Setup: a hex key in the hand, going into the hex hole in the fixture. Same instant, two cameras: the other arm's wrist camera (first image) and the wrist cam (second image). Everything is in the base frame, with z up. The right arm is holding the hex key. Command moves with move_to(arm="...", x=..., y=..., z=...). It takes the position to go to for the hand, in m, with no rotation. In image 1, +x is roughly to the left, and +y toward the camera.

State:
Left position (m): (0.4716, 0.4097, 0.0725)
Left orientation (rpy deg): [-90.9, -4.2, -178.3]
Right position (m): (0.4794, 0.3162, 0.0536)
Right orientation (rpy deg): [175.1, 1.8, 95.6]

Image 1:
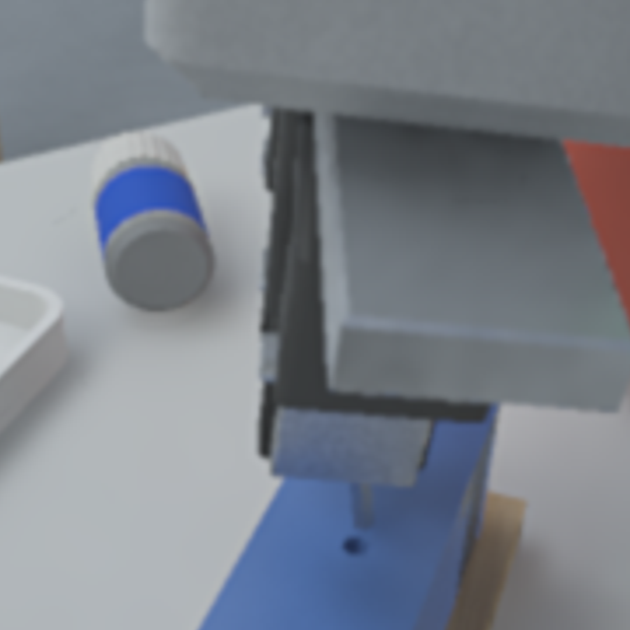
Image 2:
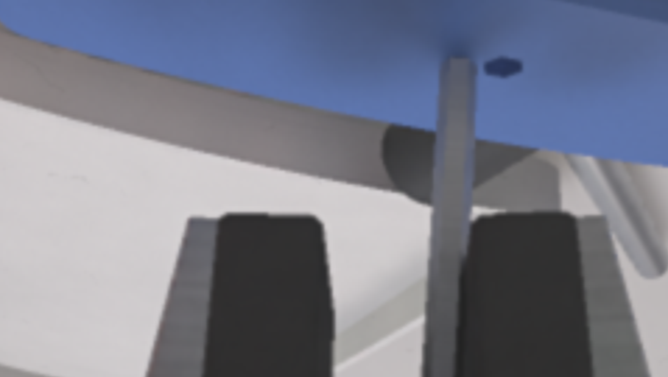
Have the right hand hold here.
move_to(arm="right", x=0.4794, y=0.3162, z=0.0536)
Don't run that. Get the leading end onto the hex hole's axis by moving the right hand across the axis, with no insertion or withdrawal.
move_to(arm="right", x=0.4803, y=0.3202, z=0.0536)
